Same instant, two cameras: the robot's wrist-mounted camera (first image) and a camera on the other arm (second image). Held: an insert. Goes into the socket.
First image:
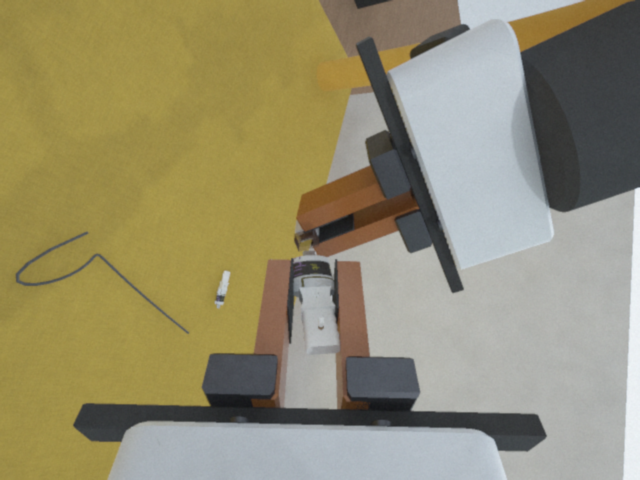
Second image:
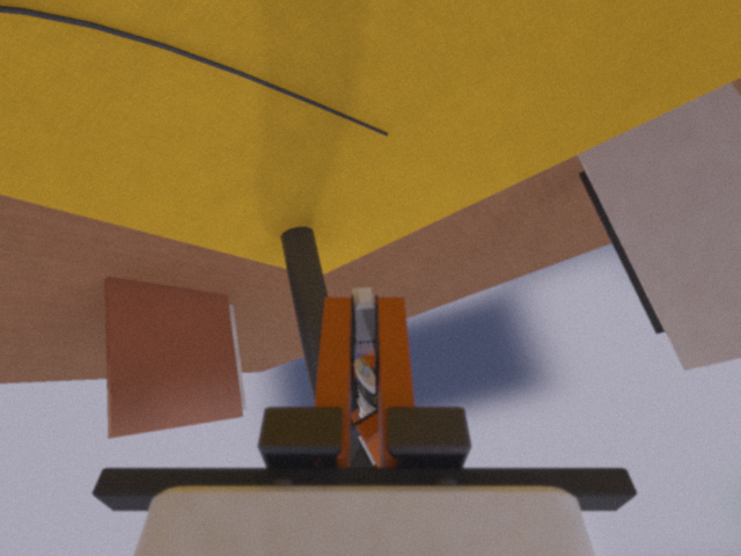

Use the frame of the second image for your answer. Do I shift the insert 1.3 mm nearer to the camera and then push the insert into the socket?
Not yet. That move goes the wrong way. Swing the insert's tail end 4.2 degrees to the left and 5.2 degrees further from the camera, pivoting on its tip. Twist it 20.2 degrees anticlockwise, as seen from its tail end. Shift the insert 1.3 mm further from the camera. Then slide it straight in.
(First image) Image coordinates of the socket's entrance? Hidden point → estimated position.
[306, 243]
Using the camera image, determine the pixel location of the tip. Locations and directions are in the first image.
[308, 252]
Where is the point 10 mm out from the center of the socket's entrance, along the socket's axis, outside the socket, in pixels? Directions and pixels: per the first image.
[305, 256]
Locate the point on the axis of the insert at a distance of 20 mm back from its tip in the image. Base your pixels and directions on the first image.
[313, 284]
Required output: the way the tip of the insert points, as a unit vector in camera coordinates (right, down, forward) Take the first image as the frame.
[-0.10, -0.52, 0.85]
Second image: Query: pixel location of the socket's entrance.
[364, 345]
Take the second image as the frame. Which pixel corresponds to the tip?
[364, 362]
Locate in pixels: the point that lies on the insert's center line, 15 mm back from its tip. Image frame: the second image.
[367, 389]
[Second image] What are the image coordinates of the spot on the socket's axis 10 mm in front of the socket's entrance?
[364, 363]
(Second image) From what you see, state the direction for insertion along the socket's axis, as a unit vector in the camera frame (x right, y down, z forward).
[-0.01, -0.76, -0.65]
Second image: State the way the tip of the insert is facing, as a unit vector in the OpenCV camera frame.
[-0.08, -0.81, -0.57]
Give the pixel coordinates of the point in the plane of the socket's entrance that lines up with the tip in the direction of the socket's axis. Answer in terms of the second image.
[364, 348]
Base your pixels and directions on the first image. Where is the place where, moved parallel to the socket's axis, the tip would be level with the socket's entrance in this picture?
[309, 242]
